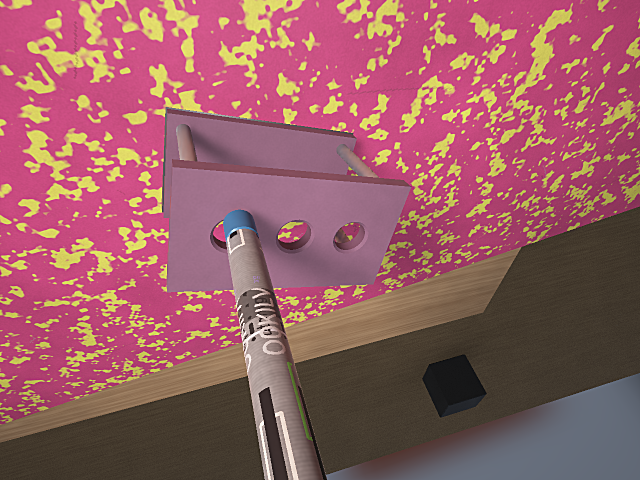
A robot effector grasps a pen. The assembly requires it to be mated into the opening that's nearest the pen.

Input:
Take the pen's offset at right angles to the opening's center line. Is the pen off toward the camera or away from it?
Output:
toward
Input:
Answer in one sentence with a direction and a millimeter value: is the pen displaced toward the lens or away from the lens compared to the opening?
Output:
It is displaced 5 mm toward the lens.
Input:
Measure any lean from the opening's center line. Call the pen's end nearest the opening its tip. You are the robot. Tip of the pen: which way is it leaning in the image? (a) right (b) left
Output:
a
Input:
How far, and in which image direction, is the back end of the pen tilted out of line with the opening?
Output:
3° to the left
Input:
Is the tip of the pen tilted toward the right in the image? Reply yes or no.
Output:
yes
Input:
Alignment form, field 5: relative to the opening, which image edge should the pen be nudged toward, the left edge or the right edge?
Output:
Left edge
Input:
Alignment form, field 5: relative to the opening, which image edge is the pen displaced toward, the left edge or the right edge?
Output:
Right edge
